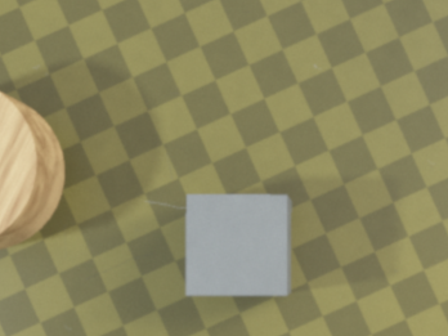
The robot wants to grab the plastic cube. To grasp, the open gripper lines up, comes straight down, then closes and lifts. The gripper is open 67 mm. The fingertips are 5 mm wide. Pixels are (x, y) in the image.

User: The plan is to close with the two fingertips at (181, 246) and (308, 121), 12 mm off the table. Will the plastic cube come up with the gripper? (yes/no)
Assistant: no
